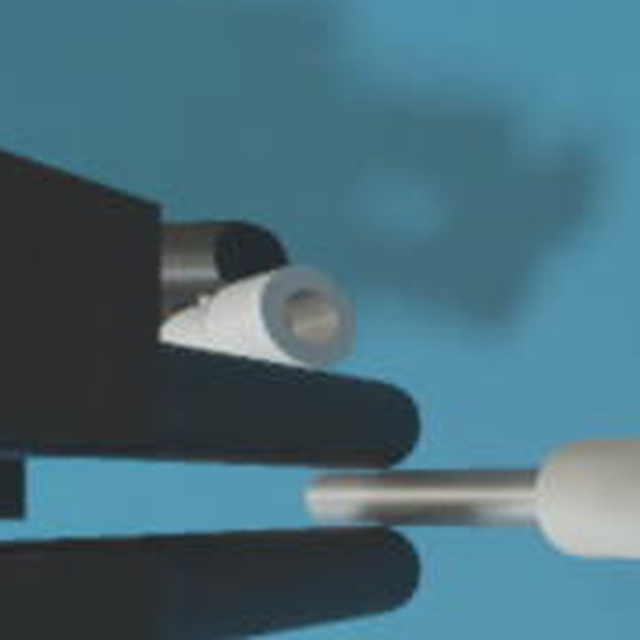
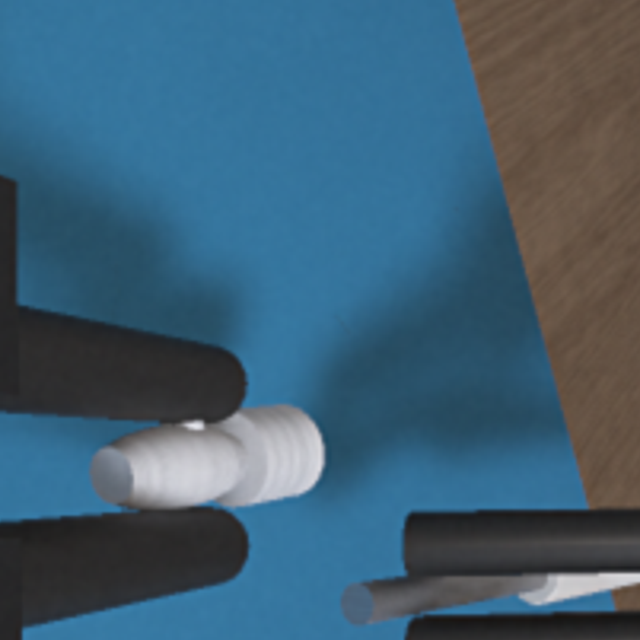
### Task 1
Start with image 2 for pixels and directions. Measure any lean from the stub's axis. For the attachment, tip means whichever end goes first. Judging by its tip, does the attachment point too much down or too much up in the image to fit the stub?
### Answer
up

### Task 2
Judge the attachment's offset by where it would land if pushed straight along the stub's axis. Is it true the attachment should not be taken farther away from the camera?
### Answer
Yes

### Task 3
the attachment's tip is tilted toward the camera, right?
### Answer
no

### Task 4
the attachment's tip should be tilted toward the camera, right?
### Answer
yes

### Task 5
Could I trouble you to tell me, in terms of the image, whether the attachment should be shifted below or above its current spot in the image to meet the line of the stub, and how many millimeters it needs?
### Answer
Below, 29 mm

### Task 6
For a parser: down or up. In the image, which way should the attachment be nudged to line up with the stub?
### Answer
down
